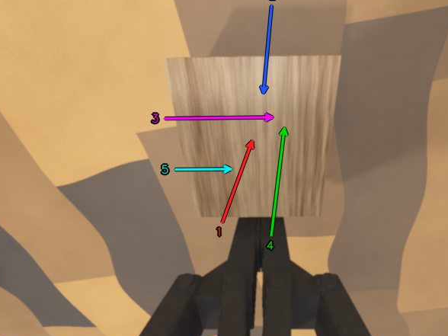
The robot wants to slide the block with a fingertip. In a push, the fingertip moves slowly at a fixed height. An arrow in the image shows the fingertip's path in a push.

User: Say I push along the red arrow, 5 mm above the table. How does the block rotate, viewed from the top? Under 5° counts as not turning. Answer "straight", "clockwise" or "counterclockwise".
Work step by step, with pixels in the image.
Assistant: The push goes from [222, 221] to [252, 141].
In the image, it goes mostly up.
The center of mass is at [258, 128]. Projected to the push's height, it's at [260, 116].
The push's line passes through the center of mass.
Pushing up, through the center of mass, slides it with almost no turn.
Answer: straight
